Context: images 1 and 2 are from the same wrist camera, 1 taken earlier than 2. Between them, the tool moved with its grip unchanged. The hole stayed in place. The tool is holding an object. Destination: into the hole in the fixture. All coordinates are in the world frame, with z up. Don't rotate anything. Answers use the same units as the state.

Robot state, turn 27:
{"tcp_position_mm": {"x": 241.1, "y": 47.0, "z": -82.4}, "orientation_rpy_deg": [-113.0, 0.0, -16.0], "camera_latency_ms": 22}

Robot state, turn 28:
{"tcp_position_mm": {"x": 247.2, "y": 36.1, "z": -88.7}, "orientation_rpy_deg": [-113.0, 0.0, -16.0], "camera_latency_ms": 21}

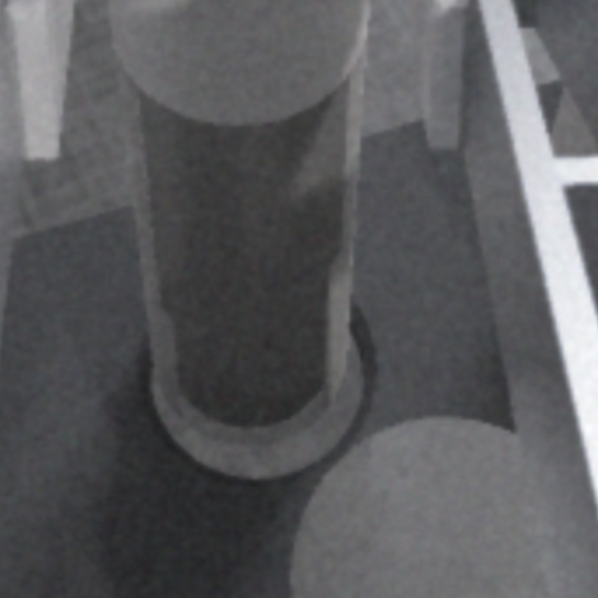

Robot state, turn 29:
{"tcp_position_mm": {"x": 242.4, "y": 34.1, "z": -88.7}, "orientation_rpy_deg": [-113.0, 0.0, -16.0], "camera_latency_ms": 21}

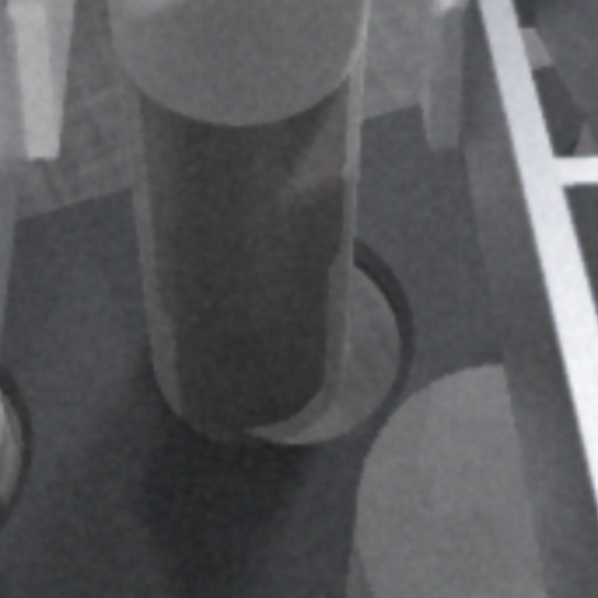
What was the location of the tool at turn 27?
{"x": 241.1, "y": 47.0, "z": -82.4}

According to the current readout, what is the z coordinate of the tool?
-88.7 mm
